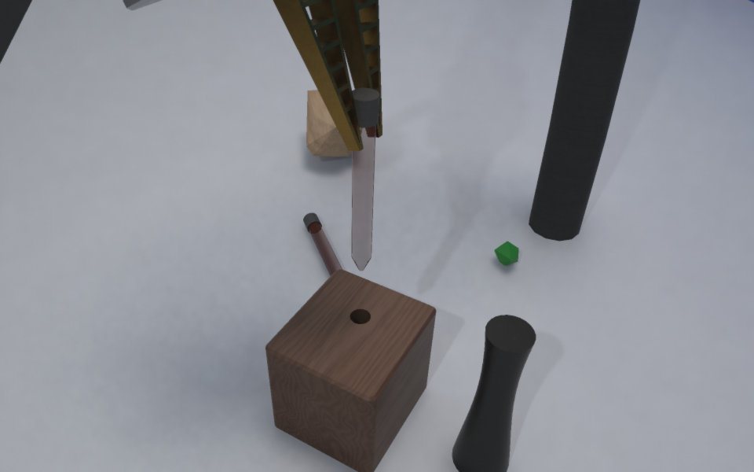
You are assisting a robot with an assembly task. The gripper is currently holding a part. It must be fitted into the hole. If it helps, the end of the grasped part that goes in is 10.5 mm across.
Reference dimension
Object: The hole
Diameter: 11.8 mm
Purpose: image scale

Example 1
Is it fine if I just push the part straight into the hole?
Yes. It's lined up and straight, so slide it straight in.
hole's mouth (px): (360, 316)
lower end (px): (361, 269)
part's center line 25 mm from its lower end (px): (361, 232)
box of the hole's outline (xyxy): [349, 308, 370, 324]
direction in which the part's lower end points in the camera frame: [-0.03, 0.78, 0.62]
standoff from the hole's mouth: 34.9 mm
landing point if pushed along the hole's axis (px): (360, 315)
